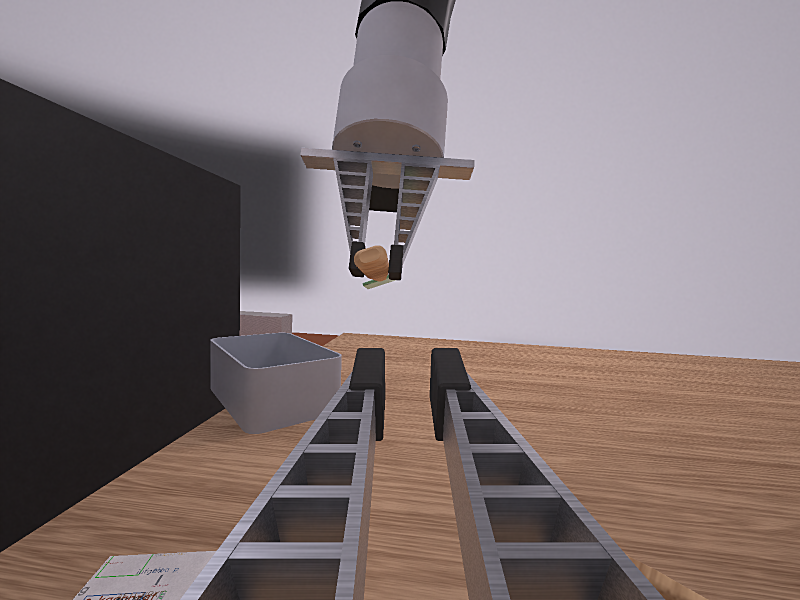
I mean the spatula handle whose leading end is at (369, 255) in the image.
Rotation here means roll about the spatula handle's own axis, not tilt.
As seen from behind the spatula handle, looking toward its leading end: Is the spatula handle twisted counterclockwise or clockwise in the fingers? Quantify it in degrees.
23° clockwise
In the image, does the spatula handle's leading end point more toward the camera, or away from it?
Toward
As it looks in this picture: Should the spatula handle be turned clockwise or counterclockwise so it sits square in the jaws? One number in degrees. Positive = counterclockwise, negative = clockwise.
-23
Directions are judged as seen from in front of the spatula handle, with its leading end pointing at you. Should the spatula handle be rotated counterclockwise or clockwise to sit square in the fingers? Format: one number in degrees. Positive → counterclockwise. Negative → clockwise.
-23
